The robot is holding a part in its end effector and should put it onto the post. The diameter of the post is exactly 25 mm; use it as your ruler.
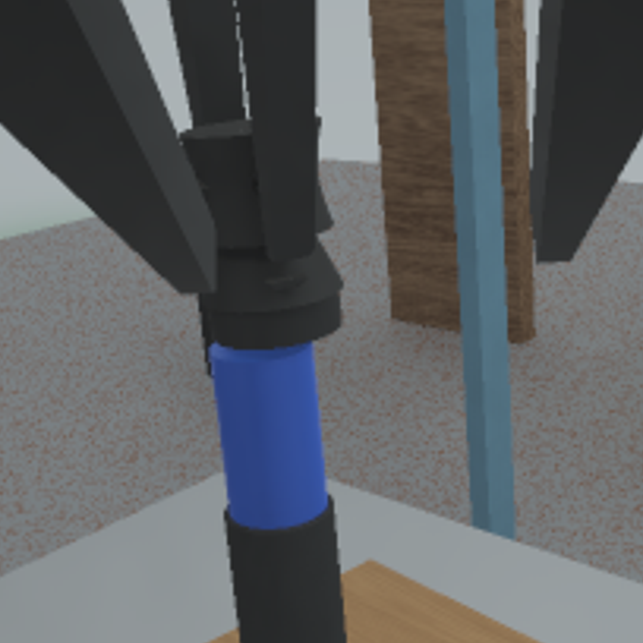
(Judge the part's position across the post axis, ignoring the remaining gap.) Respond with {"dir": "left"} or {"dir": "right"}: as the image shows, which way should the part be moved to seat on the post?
{"dir": "left"}

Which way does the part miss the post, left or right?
right

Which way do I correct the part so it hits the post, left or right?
left
